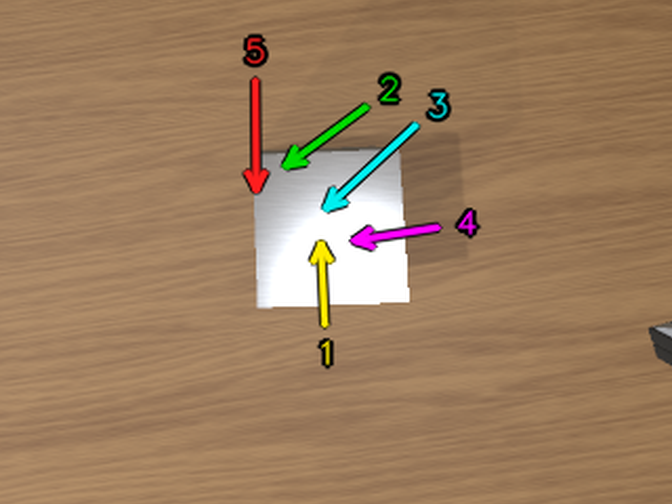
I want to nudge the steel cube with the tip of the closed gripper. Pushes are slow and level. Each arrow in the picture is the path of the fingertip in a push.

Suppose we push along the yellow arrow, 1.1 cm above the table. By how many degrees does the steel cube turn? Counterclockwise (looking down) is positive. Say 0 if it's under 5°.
0
